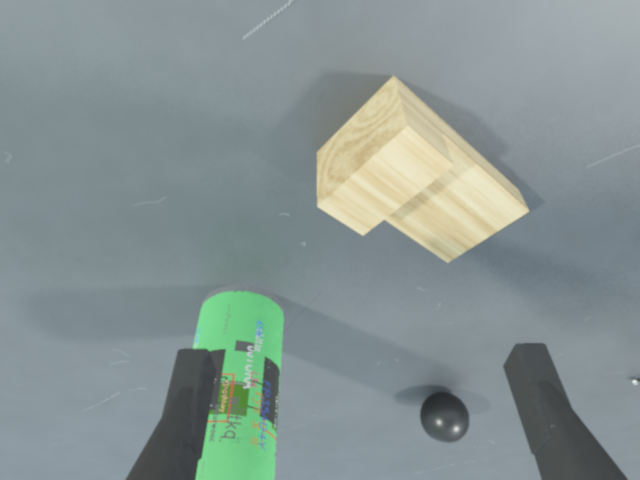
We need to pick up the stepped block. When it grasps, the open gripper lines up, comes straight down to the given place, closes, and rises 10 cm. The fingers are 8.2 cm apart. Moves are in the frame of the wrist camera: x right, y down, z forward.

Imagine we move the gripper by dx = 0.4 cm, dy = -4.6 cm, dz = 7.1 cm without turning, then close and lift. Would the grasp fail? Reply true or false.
true
